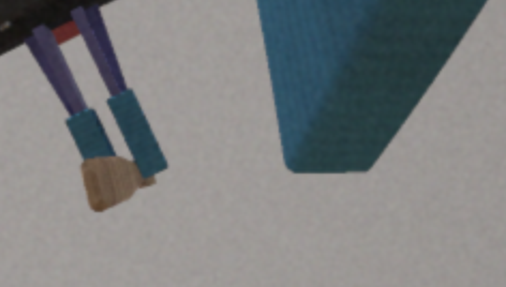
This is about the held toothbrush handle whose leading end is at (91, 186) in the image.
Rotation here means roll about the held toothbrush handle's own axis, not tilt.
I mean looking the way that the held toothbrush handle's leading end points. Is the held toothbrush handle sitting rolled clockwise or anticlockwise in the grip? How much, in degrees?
11 degrees anticlockwise
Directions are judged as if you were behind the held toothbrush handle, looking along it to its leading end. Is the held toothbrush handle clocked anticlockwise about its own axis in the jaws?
Yes
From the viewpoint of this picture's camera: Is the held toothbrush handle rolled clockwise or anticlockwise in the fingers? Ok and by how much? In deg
11 degrees clockwise
